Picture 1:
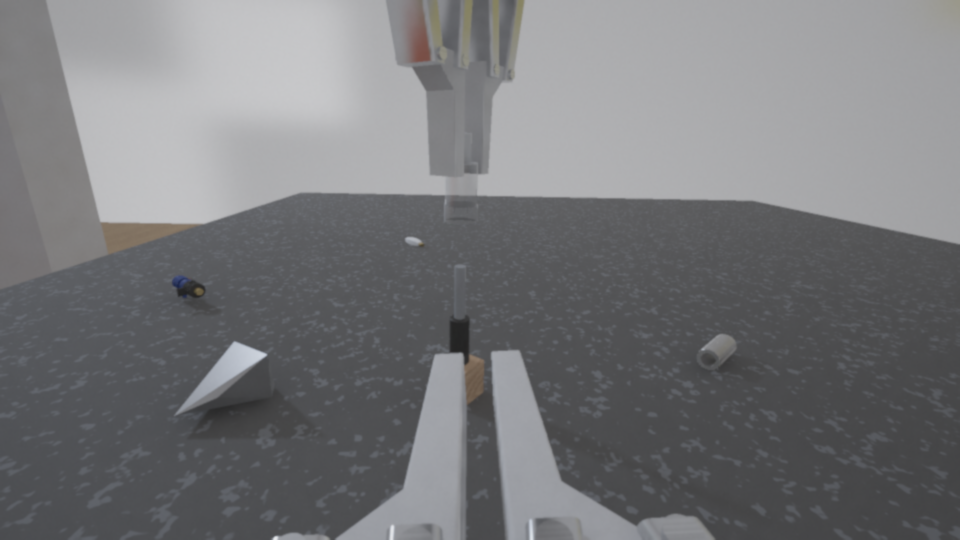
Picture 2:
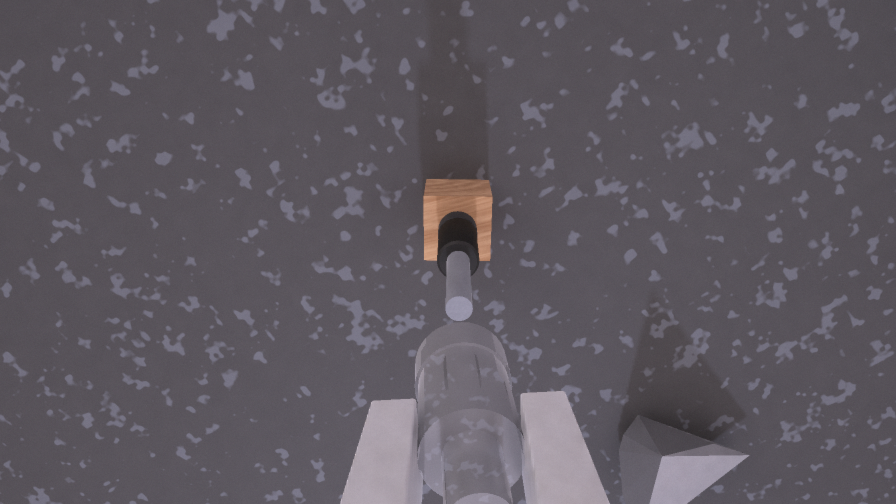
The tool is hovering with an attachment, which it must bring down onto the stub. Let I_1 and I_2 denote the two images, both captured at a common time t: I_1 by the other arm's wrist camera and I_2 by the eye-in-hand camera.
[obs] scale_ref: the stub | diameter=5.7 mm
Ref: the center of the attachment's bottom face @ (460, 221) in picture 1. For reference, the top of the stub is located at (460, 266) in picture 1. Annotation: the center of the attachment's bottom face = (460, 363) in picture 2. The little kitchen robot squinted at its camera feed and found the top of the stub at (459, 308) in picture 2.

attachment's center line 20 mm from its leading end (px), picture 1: (461, 179)
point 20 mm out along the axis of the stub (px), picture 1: (460, 226)
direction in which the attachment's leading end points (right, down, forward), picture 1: [-0.03, 0.94, 0.35]
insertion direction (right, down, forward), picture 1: [-0.02, 0.96, 0.29]
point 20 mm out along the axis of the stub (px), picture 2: (460, 355)
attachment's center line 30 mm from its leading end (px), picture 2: (473, 467)
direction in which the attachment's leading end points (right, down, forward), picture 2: [-0.06, -0.31, 0.95]
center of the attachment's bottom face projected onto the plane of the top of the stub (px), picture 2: (459, 308)
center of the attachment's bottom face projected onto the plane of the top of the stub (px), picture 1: (460, 266)
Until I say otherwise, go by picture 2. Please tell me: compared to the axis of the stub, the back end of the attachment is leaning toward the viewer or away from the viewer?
toward
